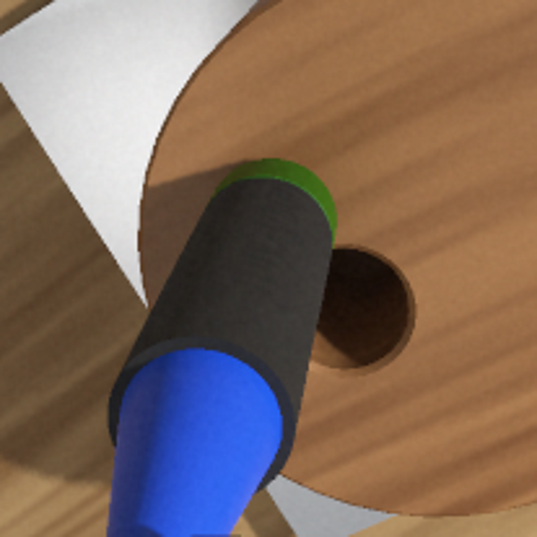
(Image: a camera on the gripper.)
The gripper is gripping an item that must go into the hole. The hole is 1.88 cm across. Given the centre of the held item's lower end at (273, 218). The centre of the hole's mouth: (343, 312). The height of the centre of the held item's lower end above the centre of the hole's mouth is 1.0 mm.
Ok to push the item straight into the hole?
Not yet. Shift the item 12.7 mm right and 11.8 mm away from the camera. Then push it straight in.
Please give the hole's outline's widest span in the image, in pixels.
132 px
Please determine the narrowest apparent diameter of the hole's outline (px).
121 px
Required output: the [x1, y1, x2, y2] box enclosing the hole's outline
[277, 250, 409, 371]
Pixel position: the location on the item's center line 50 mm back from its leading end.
(219, 368)
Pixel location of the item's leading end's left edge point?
(217, 205)
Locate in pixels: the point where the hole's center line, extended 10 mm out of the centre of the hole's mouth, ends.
(338, 339)
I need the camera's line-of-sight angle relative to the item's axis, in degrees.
19°
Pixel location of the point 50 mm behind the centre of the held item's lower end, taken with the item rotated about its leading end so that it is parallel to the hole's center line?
(219, 368)
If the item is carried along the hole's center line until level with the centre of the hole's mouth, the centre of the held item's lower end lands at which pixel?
(273, 215)
